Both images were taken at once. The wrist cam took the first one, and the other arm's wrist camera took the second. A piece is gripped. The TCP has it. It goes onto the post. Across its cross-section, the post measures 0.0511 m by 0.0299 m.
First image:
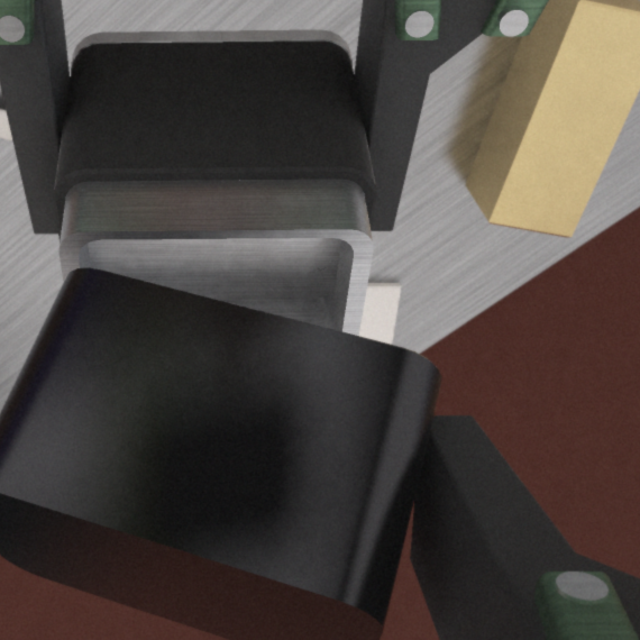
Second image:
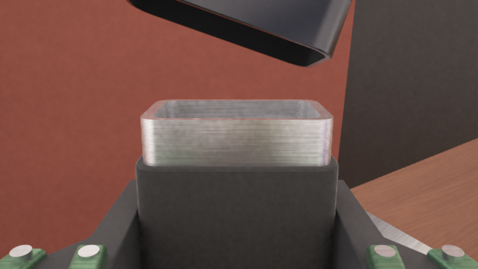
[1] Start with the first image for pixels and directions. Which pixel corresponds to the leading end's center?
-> [246, 367]
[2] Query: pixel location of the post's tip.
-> [215, 296]
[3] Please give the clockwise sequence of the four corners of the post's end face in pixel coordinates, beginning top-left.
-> [55, 231], [377, 229], [355, 353], [74, 355]
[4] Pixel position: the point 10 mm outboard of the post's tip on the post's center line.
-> [216, 340]
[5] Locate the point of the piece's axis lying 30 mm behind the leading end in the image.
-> [180, 552]
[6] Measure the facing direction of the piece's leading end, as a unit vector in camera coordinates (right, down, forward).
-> [0.32, -0.81, 0.48]
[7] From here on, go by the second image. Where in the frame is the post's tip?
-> [236, 108]
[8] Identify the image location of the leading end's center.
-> [220, 29]
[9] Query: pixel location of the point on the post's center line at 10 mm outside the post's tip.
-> [236, 73]
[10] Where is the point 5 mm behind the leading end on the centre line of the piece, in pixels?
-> [226, 10]
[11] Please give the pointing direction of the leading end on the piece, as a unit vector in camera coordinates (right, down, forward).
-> [-0.32, 0.94, 0.07]
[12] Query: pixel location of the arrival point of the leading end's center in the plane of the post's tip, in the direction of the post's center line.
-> [221, 113]
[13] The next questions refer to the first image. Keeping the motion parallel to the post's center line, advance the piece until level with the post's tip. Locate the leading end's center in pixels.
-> [241, 264]
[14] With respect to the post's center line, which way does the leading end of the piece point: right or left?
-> right
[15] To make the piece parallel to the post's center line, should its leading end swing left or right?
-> left
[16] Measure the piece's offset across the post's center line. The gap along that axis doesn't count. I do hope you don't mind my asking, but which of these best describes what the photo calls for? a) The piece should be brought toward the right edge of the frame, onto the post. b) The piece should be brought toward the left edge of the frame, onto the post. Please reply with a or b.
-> b
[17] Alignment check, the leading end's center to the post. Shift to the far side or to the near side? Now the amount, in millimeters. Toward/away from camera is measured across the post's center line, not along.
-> far side, 7 mm
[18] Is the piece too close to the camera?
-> Yes.
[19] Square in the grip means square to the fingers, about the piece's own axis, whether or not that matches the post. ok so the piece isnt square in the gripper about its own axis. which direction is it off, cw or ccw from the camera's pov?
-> ccw
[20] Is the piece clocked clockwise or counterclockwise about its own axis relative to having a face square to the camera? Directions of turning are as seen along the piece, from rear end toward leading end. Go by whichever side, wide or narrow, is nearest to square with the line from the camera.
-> counterclockwise
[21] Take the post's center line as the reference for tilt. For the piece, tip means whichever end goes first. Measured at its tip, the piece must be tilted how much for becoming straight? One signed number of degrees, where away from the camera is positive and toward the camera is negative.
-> +10.5°
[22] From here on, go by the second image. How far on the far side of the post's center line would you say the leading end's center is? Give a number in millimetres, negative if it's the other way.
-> -7
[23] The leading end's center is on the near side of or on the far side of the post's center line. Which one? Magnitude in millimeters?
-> near side, 7 mm
